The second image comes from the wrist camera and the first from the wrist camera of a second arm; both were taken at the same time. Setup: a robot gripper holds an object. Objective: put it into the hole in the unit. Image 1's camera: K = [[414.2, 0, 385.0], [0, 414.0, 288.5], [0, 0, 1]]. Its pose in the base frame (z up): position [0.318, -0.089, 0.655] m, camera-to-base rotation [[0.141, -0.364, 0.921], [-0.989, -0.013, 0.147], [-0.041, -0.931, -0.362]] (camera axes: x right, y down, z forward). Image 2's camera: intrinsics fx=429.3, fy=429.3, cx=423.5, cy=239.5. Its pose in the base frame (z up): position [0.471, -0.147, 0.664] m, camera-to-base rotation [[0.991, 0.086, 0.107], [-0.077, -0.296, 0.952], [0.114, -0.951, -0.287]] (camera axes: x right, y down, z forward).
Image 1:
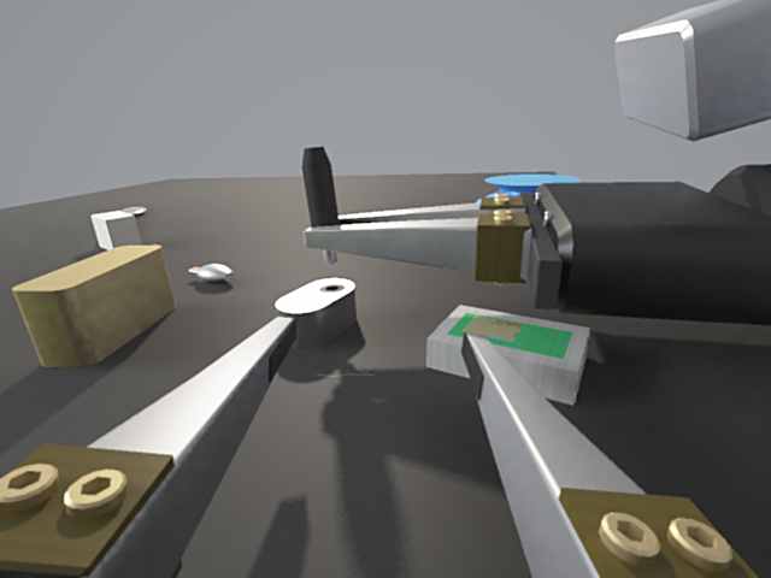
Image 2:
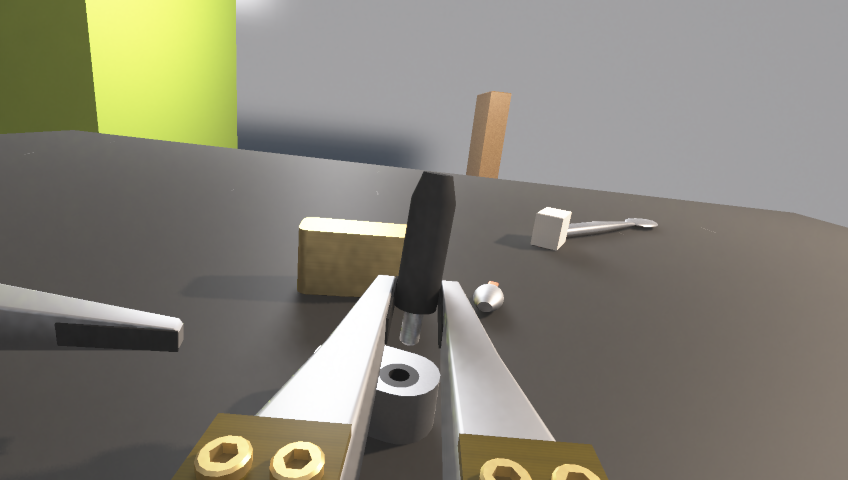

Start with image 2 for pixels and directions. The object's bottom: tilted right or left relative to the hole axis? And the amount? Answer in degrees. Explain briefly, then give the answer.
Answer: Bottom at [408, 342]
30 mm back along its center line: [426, 239]
If it were straight, that would be at [420, 240]
The difference has a component of 6.2 px right
At about 3.8 px/mm, that's 6.2 / 3.8 = 1.6 mm
Its rear end leans asin(1.6 / 30) = 3° that way, so its bottom points left
Answer: left, 3 degrees

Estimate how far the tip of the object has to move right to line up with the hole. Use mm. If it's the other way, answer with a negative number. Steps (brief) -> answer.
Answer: Bottom at [408, 342], hole at [399, 375]
Gap along the axis ≈ 10.8 mm
Pushed straight in, it lands at [404, 375]
Its miss has a component of 5.7 px right
Scale that way ≈ 3.48 px/mm
Offset = 5.7 / 3.48 = 1.6 mm
Answer: -1.6

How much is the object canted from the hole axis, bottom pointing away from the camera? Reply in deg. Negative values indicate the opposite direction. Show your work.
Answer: Bottom at [408, 342]
30 mm back along its center line: [426, 239]
If it were straight, that would be at [420, 240]
The difference has a component of 2.7 px farther from the camera
At about 1.09 px/mm, that's 2.7 / 1.09 = 2.5 mm
Its rear end leans asin(2.5 / 30) = 5° that way, so its bottom points closer to the camera
Answer: -5

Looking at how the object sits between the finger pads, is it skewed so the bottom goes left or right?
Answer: left
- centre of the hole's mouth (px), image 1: [332, 288]
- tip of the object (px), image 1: [331, 263]
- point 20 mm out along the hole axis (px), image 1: [328, 243]
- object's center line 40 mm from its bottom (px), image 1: [316, 167]
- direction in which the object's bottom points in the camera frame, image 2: [-0.17, 0.96, 0.21]
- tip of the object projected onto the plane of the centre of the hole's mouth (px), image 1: [333, 287]
